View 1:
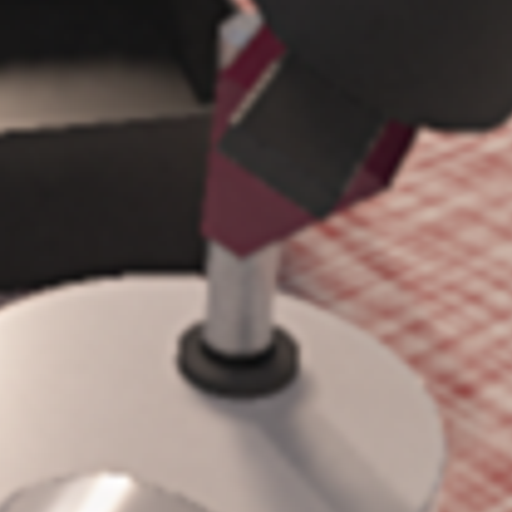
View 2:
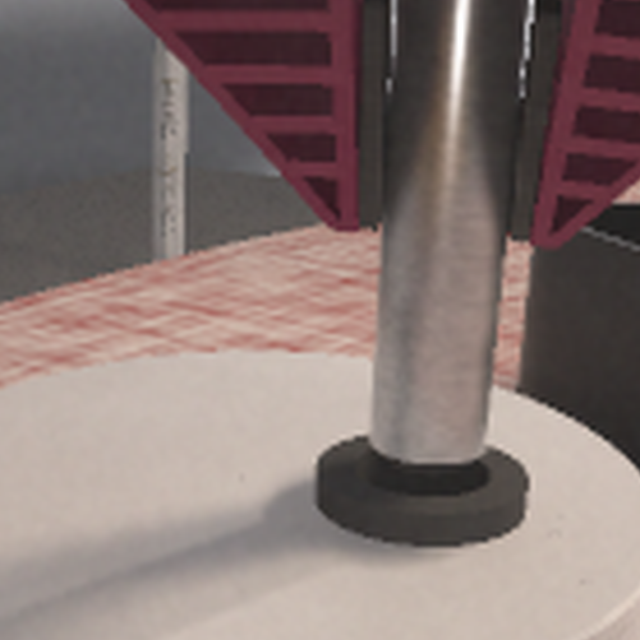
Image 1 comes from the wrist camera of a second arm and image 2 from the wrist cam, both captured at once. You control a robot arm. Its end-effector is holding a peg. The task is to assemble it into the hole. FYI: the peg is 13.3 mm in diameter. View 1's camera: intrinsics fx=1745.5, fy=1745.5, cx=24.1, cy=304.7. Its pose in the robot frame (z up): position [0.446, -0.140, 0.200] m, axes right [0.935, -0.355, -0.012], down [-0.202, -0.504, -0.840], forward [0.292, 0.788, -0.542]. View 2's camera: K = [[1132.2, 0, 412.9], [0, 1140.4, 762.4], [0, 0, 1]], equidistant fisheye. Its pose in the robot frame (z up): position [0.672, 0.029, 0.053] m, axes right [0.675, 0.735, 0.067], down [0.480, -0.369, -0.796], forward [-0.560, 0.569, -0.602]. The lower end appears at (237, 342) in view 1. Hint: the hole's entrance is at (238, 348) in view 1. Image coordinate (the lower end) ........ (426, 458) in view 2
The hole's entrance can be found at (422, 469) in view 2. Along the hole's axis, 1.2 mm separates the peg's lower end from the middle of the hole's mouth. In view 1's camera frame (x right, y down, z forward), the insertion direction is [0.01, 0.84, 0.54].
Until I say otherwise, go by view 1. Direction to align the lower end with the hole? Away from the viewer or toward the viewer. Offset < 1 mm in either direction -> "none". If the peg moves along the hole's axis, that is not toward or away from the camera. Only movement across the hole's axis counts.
none
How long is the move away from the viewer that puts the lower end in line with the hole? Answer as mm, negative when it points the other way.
-0.4
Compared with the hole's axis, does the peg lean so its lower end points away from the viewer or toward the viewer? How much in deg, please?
0°
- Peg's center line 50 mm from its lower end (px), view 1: (252, 116)
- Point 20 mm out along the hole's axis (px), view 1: (243, 262)
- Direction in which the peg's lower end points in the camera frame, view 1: [0.01, 0.84, 0.54]
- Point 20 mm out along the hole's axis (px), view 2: (436, 300)
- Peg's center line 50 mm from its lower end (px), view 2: (462, 14)
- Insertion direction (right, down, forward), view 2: [-0.07, 0.80, 0.60]
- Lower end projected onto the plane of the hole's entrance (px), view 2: (425, 468)
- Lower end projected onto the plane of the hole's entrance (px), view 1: (236, 347)
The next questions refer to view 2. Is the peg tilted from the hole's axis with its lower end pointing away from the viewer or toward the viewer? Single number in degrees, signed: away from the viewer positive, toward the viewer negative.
0
